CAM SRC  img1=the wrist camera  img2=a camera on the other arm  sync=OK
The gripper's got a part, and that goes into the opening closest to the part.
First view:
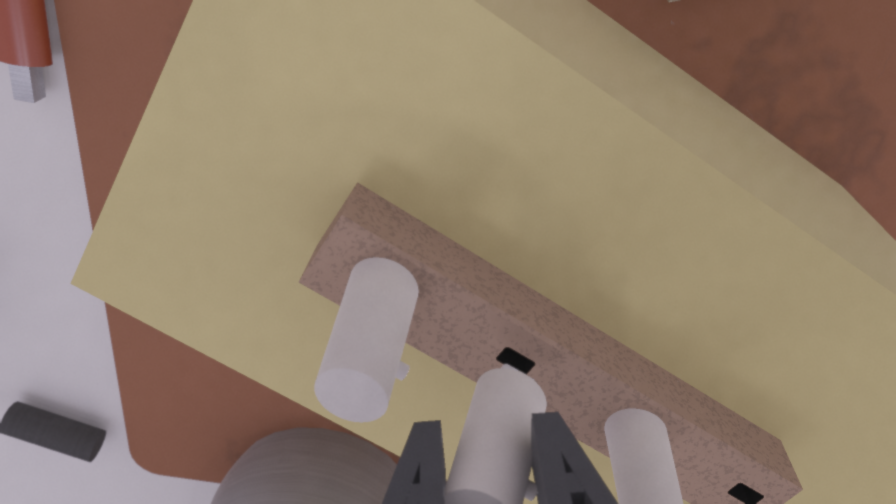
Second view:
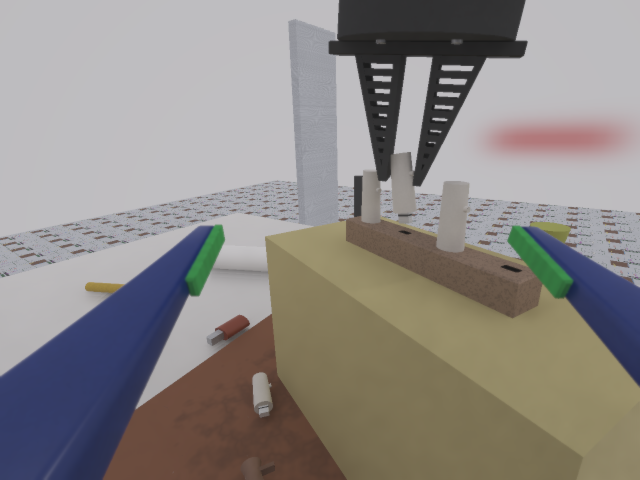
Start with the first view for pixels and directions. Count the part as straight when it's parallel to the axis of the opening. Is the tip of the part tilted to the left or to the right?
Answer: The tip is tilted to the right.
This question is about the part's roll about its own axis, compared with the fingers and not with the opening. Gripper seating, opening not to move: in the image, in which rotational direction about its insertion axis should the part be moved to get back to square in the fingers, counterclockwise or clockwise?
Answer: Counterclockwise
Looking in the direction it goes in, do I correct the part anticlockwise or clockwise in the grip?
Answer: anticlockwise
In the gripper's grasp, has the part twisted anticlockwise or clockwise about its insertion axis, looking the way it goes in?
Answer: Clockwise
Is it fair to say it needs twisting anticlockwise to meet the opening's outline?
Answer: No
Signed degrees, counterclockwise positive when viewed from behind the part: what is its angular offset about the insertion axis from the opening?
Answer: +8
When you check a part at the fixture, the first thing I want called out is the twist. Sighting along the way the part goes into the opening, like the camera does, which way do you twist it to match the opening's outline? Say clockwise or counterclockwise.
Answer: clockwise
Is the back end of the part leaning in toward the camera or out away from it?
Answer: toward
